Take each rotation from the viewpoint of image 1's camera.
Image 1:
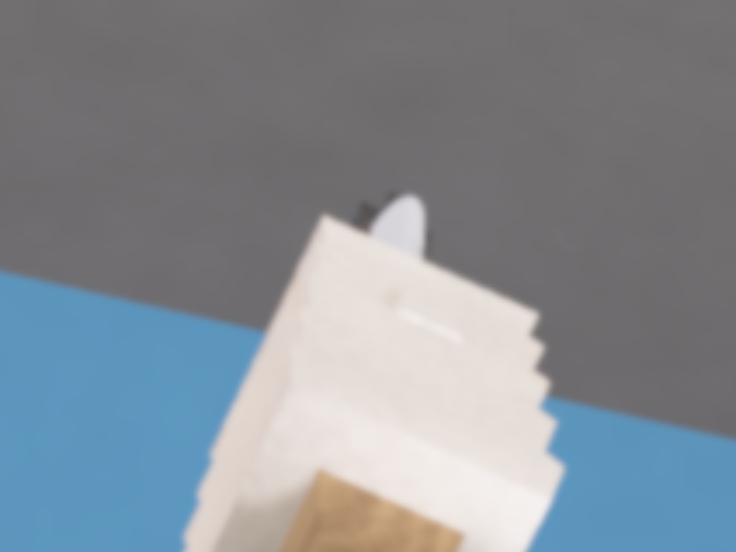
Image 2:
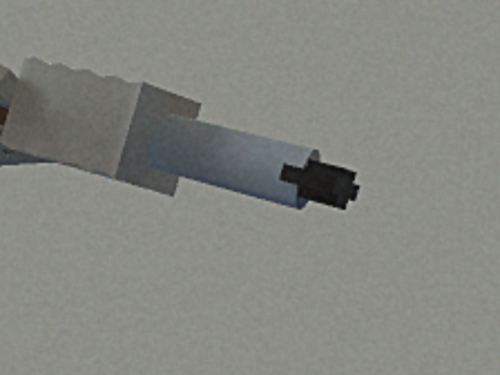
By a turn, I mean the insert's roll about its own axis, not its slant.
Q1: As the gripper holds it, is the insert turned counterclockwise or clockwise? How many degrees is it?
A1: Clockwise, 25.4°

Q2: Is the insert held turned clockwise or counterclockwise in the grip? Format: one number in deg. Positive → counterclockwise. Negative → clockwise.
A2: -25.4
